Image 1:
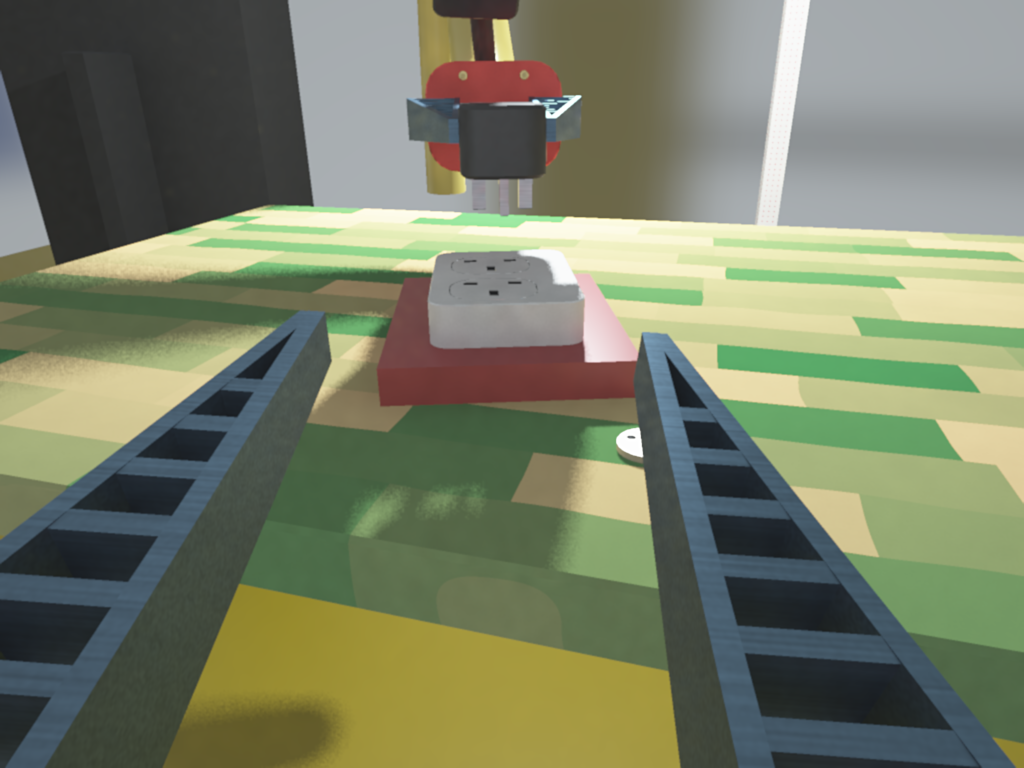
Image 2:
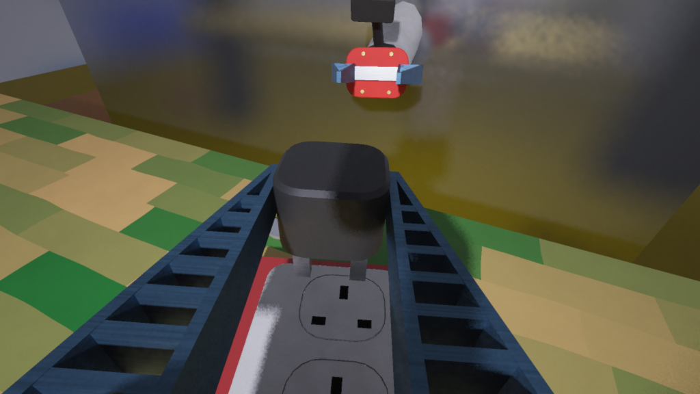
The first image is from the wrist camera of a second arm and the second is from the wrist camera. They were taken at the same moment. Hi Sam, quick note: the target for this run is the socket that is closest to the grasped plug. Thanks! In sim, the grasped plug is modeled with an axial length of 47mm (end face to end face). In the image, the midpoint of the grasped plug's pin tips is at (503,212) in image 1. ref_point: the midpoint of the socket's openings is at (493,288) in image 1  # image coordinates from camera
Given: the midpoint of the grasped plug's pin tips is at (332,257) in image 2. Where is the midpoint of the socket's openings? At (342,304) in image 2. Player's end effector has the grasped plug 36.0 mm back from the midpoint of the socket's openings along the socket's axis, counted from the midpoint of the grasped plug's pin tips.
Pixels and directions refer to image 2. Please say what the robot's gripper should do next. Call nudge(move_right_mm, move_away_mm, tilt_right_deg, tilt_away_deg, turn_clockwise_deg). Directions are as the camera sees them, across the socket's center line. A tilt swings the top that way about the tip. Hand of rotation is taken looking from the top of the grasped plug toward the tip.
nudge(5.5, 1.5, 0, 0, 0)
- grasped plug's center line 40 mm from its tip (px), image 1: (501,120)
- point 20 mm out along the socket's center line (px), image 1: (492,247)
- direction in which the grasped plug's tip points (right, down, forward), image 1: [0.01, 0.91, 0.41]
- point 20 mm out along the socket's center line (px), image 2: (344,279)
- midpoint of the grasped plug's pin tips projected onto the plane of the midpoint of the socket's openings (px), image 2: (331,307)
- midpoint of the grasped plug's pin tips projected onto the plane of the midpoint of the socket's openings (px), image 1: (504,287)
